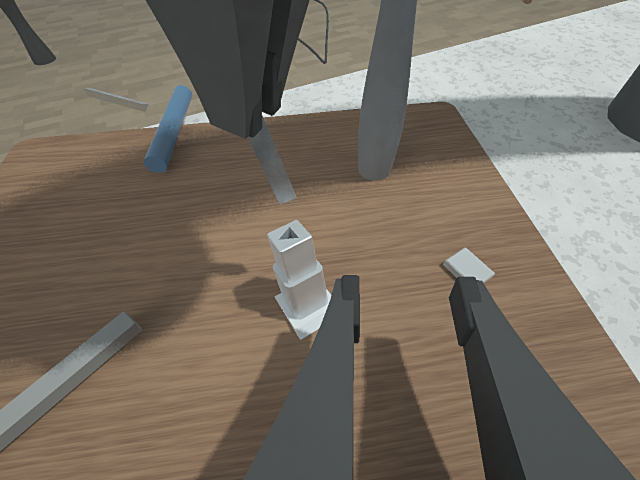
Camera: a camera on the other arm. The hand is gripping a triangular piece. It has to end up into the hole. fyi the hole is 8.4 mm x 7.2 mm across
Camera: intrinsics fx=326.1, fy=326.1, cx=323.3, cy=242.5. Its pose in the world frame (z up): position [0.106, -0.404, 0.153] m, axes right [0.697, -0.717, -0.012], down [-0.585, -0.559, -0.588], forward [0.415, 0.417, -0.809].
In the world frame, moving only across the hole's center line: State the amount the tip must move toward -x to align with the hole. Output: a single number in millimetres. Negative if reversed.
+8
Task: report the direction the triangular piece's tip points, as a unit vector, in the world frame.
[0.11, -0.22, -0.97]
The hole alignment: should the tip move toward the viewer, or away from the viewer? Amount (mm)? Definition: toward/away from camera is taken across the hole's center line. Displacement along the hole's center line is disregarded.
11 mm toward
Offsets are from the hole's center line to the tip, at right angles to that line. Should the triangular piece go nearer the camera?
Yes
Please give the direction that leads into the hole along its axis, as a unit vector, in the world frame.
[-0.04, -0.18, -0.98]
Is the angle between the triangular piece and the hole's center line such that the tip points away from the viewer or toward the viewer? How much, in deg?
2.7° away
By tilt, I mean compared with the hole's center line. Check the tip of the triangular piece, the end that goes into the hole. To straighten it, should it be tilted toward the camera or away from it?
Toward the camera
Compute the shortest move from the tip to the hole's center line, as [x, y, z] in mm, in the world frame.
[-8.5, -8.0, 1.8]
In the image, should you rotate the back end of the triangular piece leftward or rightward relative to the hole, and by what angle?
Rightward, 8.7°
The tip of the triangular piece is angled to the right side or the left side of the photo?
It is angled to the right side.
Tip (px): [287, 198]
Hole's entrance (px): [288, 234]
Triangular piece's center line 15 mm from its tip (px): [274, 169]
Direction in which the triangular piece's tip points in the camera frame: [0.24, 0.63, 0.74]
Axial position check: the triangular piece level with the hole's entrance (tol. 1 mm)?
No
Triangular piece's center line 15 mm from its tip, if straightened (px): [279, 166]
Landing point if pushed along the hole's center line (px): [291, 215]
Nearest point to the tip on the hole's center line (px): [284, 216]
